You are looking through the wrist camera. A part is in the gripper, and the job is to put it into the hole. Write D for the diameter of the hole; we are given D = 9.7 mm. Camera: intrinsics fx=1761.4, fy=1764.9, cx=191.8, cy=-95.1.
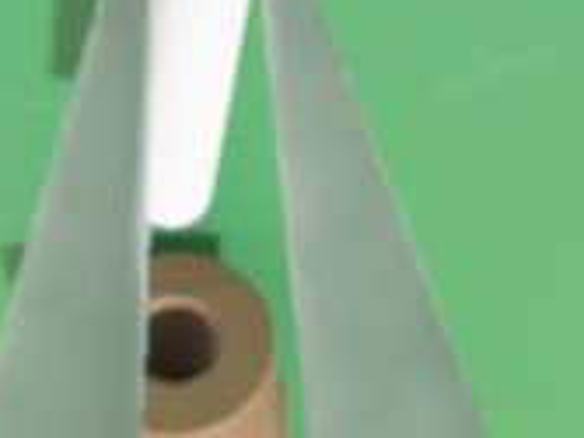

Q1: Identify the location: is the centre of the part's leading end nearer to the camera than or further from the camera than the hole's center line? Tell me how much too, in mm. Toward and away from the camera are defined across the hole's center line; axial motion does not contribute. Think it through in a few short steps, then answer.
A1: Tip at [168, 189], hole at [174, 340]
Gap along the axis ≈ 34.1 mm
Pushed straight in, it lands at [180, 343]
Its miss has a component of 4.1 px nearer to the camera
Scale that way ≈ 8.03 px/mm
Offset = 4.1 / 8.03 = 0.5 mm
=> nearer, 0.5 mm
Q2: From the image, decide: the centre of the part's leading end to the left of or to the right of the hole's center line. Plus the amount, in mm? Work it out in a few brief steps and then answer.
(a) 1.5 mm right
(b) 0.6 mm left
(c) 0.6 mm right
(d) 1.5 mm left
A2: Tip at [168, 189], hole at [174, 340]
Gap along the axis ≈ 34.1 mm
Pushed straight in, it lands at [180, 343]
Its miss has a component of 5.6 px to the right
Scale that way ≈ 8.68 px/mm
Offset = 5.6 / 8.68 = 0.6 mm
=> c
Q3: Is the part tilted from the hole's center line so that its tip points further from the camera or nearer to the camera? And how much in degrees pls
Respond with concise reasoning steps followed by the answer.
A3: If it were straight, the part would be seen about 31° from end-on
It's seen about 33° from end-on
Its rear end leans 33 - 31 = 2° further from the camera, so its tip points nearer to the camera
=> nearer, 2°
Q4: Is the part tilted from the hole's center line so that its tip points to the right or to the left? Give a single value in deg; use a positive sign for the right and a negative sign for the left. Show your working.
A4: Tip at [168, 189]
20 mm back along its center line: [187, 71]
If it were straight, that would be at [159, 75]
The difference has a component of 28.2 px to the right
At about 10.89 px/mm, that's 28.2 / 10.89 = 2.6 mm
Its rear end leans asin(2.6 / 20) = 7° that way, so its tip points to the left
=> -7
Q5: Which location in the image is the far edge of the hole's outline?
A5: [171, 302]
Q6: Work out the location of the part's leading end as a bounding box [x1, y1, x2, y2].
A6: [127, 154, 209, 225]
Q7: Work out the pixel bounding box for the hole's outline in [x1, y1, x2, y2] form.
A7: [133, 302, 216, 379]
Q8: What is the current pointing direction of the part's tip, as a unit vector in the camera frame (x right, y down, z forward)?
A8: [-0.10, 0.66, 0.74]
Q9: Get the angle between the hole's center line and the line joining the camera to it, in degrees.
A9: 26°
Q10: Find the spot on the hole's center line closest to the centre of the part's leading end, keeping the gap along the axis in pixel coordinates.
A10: [161, 185]
